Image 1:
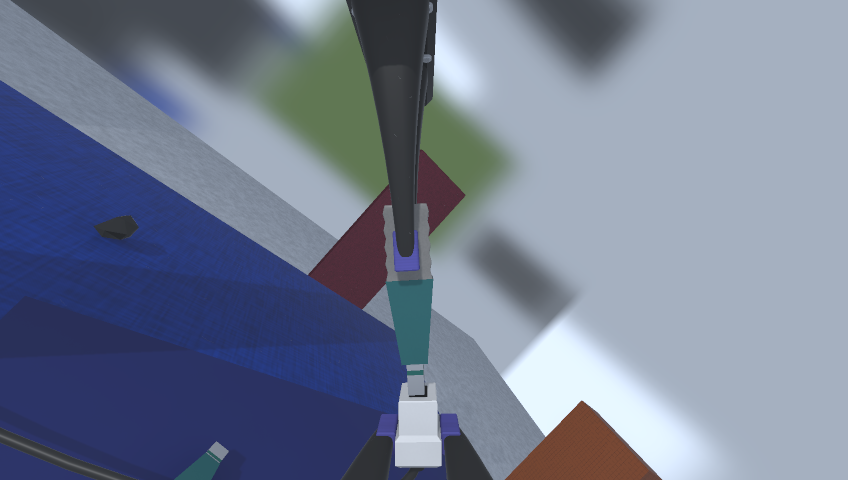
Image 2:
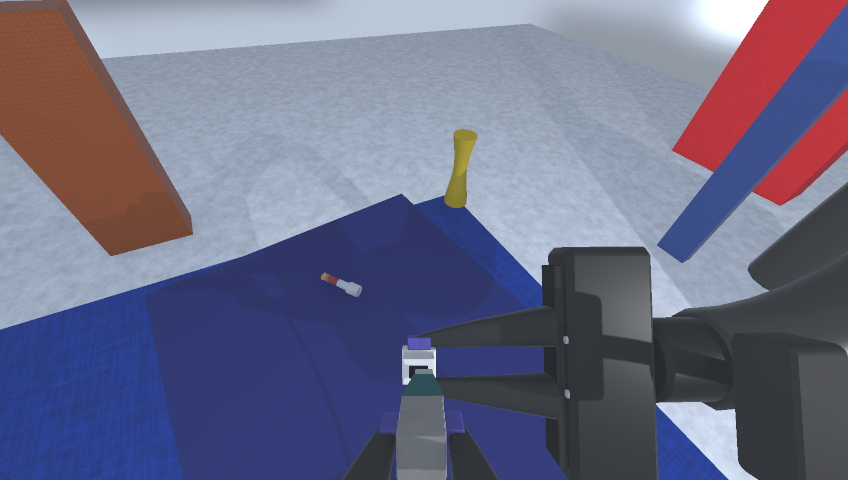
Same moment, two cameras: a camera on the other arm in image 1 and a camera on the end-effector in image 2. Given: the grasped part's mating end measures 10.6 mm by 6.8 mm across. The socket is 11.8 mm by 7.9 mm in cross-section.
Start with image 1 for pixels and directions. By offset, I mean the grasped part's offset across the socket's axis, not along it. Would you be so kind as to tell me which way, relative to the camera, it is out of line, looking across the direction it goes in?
Toward the camera
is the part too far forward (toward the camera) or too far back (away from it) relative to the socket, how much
too far forward, 3.6 mm
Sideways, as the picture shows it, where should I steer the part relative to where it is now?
Further right
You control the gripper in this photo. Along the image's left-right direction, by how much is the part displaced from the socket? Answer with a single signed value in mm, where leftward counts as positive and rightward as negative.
+0.7 mm
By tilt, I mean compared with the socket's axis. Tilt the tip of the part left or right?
Left
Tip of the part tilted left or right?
Right
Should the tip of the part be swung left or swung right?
It should be swung left.
